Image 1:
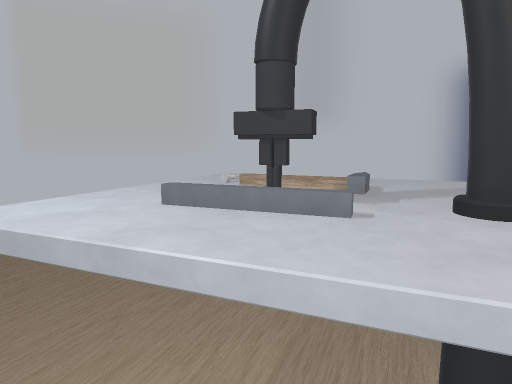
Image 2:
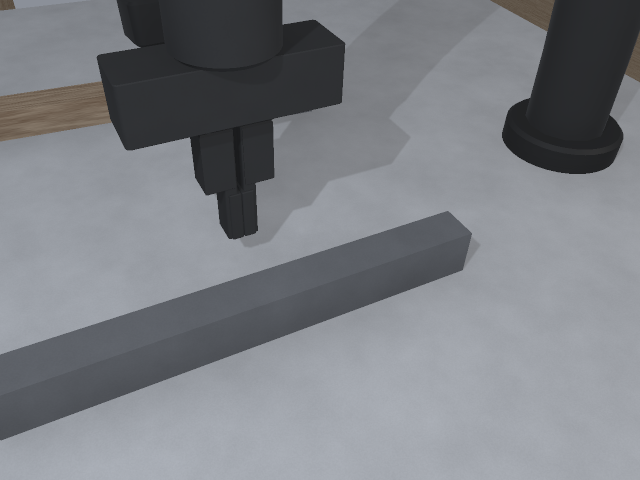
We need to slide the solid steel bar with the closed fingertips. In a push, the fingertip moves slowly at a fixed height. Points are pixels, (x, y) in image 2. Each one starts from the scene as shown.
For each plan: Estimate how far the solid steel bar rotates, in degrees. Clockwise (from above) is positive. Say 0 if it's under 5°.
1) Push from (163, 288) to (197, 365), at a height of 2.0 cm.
-20
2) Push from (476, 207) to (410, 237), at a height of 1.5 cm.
0
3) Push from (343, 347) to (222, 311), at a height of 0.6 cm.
0
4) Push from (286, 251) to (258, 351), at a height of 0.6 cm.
8
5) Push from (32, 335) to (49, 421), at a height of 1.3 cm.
-15
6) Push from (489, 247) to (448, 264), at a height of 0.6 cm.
0
